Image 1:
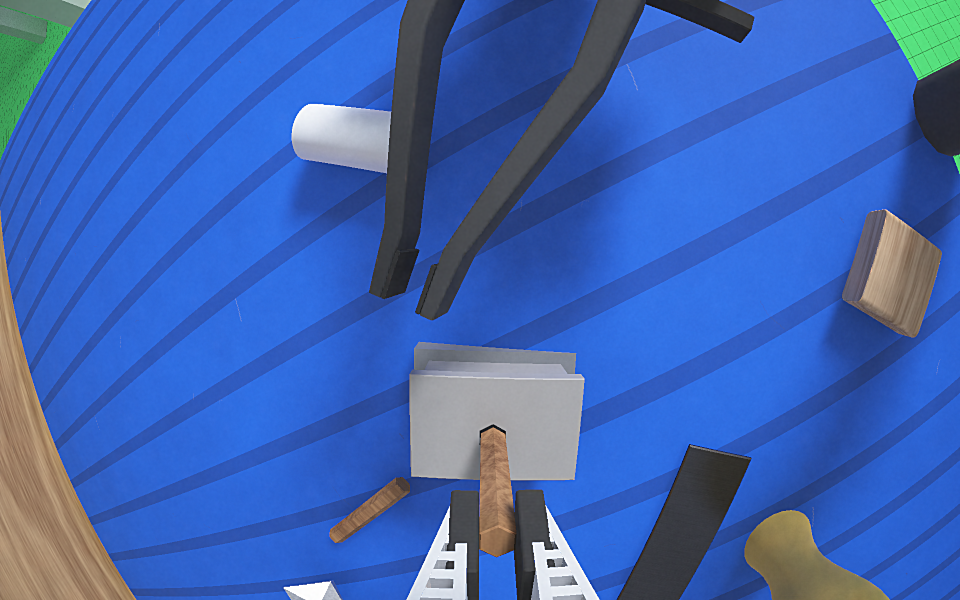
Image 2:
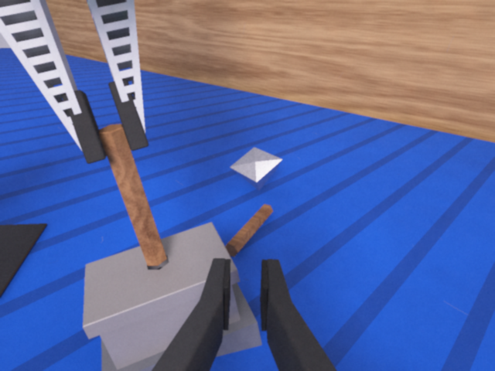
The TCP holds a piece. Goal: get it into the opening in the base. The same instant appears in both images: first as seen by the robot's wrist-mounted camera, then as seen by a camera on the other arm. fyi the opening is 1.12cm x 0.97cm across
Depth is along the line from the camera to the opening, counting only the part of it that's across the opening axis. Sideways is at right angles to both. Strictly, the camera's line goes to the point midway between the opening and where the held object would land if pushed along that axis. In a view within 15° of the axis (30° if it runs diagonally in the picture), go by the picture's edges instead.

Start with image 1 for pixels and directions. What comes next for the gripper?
It's lined up and straight, so push it straight in.

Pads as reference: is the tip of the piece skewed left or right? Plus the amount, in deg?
0°

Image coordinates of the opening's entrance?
(492, 437)

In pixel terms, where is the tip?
(492, 439)

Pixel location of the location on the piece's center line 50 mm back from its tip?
(496, 514)

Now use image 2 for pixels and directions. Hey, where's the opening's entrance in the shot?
(157, 262)

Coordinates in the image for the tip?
(156, 259)

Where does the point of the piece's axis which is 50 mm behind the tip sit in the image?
(121, 159)

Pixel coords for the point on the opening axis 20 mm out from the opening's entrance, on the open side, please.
(144, 226)

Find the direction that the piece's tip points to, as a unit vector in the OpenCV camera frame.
[0.16, 0.87, 0.47]

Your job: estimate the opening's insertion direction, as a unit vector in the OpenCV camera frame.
[0.16, 0.87, 0.47]

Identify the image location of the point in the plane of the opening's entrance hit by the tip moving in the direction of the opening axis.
(157, 262)

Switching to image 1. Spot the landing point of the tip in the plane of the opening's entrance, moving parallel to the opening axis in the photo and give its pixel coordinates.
(492, 437)

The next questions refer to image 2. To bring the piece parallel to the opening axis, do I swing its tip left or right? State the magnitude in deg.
0°

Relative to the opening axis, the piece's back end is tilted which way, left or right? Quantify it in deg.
0°
